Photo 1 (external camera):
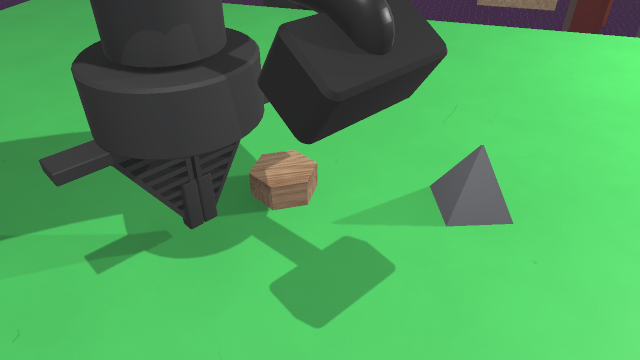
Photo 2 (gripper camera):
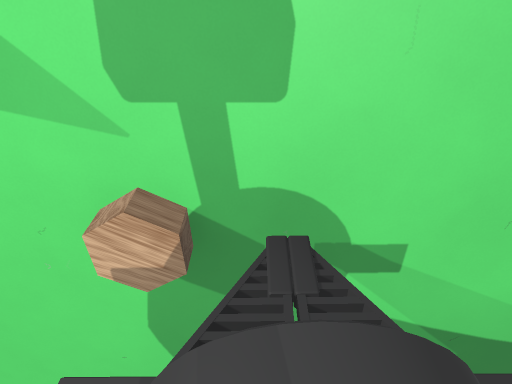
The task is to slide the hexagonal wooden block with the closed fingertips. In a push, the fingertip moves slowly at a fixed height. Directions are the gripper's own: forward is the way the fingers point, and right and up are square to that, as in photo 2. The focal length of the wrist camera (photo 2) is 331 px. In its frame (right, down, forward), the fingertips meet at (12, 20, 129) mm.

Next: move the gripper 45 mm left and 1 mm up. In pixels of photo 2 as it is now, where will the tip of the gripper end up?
(171, 242)

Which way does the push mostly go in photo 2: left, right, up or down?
left

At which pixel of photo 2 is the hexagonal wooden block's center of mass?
(142, 241)

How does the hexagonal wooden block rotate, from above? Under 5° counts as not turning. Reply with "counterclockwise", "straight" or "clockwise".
straight
